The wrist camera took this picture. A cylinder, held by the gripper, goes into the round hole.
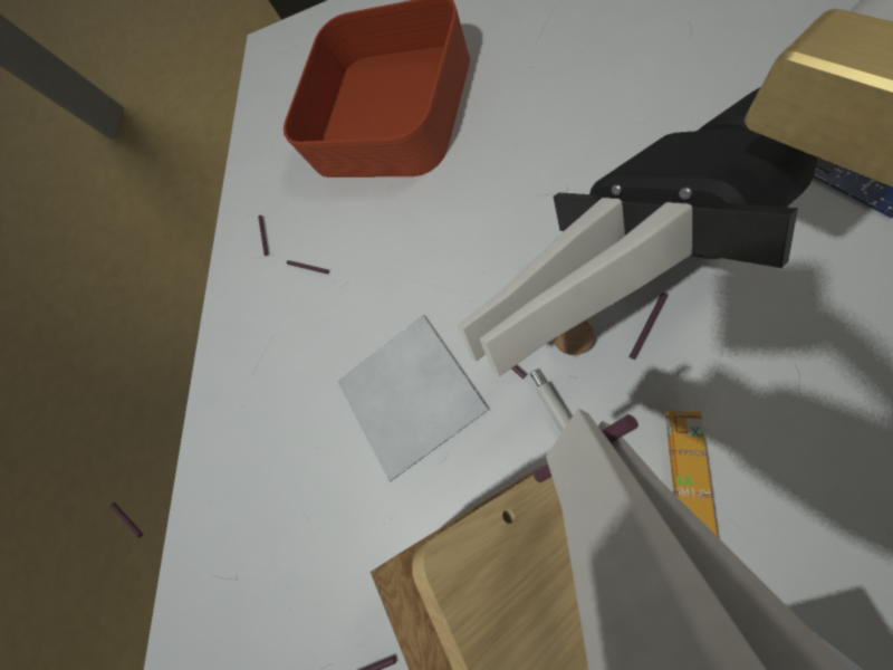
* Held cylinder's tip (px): (538, 476)
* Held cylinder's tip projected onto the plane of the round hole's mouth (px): (507, 495)
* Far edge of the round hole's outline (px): (513, 514)
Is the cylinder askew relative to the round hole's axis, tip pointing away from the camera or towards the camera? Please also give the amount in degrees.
0 deg
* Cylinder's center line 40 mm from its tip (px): (619, 429)
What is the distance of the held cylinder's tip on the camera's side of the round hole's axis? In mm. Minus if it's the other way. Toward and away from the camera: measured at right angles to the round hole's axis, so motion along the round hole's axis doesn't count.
-4.1
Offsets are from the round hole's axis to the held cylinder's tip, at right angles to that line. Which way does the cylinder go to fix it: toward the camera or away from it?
Toward the camera, 4.1 mm.
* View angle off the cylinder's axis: 39 deg
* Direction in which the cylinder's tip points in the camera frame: [-0.37, 0.59, 0.72]
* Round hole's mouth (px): (508, 516)
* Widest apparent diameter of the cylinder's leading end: 13 px
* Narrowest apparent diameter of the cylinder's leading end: 9 px
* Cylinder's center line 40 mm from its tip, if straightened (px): (619, 429)
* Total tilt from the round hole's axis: 0 deg
